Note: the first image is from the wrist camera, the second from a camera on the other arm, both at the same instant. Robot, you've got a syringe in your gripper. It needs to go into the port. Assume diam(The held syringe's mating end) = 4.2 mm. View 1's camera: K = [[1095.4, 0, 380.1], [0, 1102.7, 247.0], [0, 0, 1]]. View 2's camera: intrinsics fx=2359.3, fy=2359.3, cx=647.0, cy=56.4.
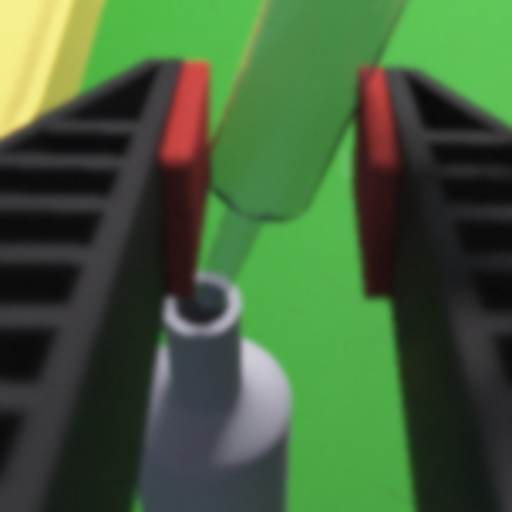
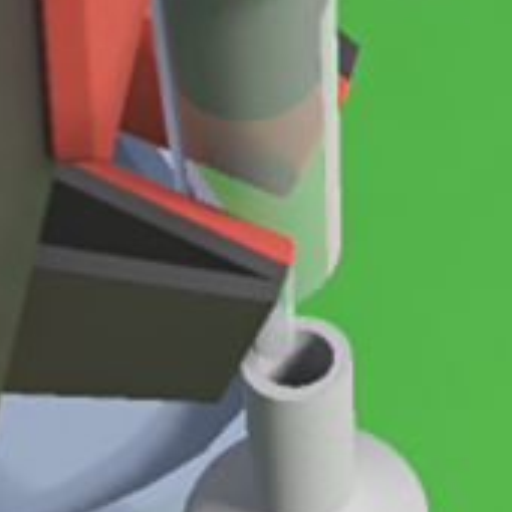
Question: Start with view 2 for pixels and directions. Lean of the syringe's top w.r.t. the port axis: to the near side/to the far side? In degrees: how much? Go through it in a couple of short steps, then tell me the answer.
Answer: Tip at [272, 340]
30 mm back along its center line: [257, 169]
If it were straight, that would be at [254, 66]
The difference has a component of 89.5 px to the near side
At about 9.93 px/mm, that's 89.5 / 9.93 = 9.0 mm
Its top leans asin(9.0 / 30) = 17° that way, so its tip points to the far side
Answer: 17° to the near side

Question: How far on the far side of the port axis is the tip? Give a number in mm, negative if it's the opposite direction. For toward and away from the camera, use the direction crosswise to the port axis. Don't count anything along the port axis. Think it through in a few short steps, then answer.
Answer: View 2: tip at [272, 340], port at [296, 358]
View 1: tip at [210, 297], port at [201, 303]
Let g be the gap along the axis, d the offset away from view 2's camera, and s the offset to the right in view 2
s ≈ -1.9 mm
In view 2 it looks 1.6 mm out along the axis: 0.64 g + 0.77 d + 0.01 s = 1.6
In view 1 it looks 1.0 mm across the axis (right is positive): -0.99 d - 0.17 s = 1.0
Solving: g = 3.4 mm, d = -0.7 mm
Answer: -0.7

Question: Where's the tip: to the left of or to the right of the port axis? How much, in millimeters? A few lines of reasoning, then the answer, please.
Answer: Tip at [272, 340], port at [296, 358]
Gap along the axis ≈ 3.3 mm
Pushed straight in, it lands at [273, 366]
Its miss has a component of 23.1 px left
Scale that way ≈ 12.5 px/mm
Offset = 23.1 / 12.5 = 1.8 mm
Answer: 1.8 mm left
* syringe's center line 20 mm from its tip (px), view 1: [264, 170]
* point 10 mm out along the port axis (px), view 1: [197, 247]
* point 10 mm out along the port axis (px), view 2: [292, 275]
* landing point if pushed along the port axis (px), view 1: [211, 315]

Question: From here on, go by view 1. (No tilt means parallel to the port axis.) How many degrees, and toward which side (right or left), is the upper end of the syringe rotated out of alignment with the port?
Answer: 17° to the right

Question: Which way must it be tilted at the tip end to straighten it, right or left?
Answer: right
